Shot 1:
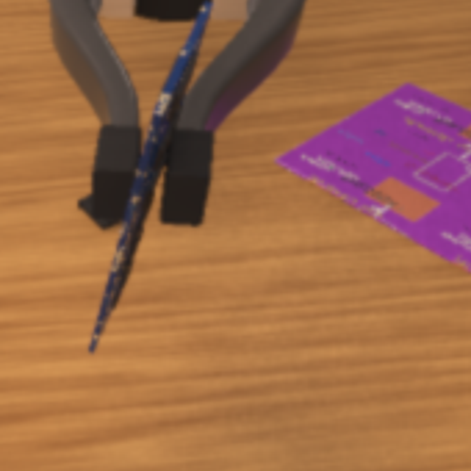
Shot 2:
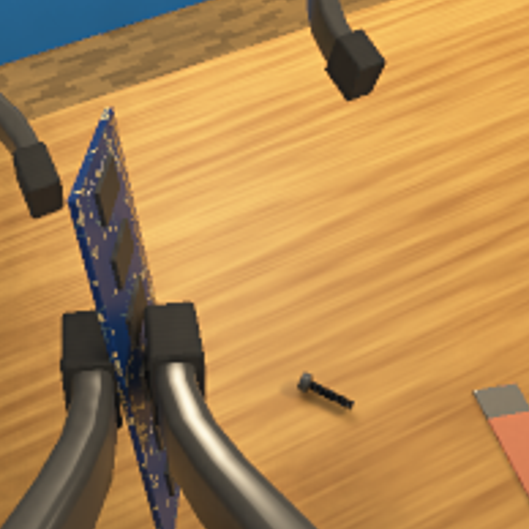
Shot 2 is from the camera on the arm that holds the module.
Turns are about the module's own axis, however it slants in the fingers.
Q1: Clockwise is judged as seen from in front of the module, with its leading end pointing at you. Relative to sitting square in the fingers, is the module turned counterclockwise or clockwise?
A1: clockwise
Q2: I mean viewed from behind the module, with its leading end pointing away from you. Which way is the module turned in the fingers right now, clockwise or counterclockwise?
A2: counterclockwise
